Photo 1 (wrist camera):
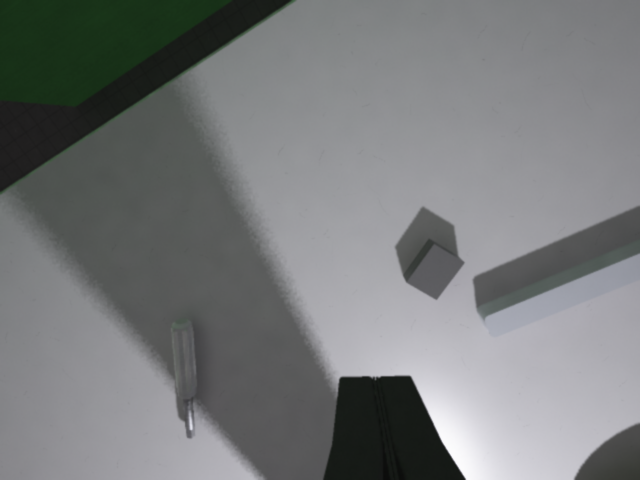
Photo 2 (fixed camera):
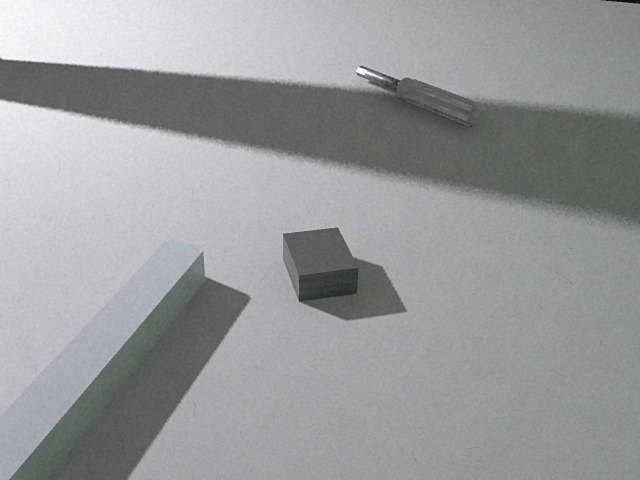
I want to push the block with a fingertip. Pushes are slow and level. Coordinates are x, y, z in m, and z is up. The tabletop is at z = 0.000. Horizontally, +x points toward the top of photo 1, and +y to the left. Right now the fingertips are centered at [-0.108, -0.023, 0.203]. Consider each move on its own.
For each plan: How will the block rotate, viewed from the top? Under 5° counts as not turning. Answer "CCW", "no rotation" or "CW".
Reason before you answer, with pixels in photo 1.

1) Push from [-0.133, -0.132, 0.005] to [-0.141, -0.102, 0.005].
Center of mass: [432, 269]
Path: [484, 255] to [445, 265]
The line of the push goes through the center of mass.
The fingertip meets that side 34° from head-on, so it slides along it, and the force ends up right of the center of mass.
That turns it counterclockwise.
Answer: CCW

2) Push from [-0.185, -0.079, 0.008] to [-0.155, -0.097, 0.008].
Center of mass: [432, 269]
Path: [412, 317] to [438, 282]
Looking along the push, its line passes 0.010 m right of the center of mass.
Pushing on the right turns it counterclockwise.
Answer: CCW

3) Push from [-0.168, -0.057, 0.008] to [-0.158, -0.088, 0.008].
Center of mass: [432, 269]
Path: [386, 297] to [425, 286]
Looking along the push, its line passes 0.012 m right of the center of mass.
Pushing on the right turns it counterclockwise.
Answer: CCW

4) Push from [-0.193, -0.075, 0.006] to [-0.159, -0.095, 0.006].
Center of mass: [432, 269]
Path: [406, 324] to [434, 286]
Looking along the push, its line passes 0.011 m right of the center of mass.
Pushing on the right turns it counterclockwise.
Answer: CCW

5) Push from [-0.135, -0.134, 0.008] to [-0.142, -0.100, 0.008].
Center of mass: [432, 269]
Path: [487, 260] to [442, 267]
The line of the push goes through the center of mass.
The fingertip meets that side 42° from head-on, so it slides along it, and the force ends up right of the center of mass.
That turns it counterclockwise.
Answer: CCW
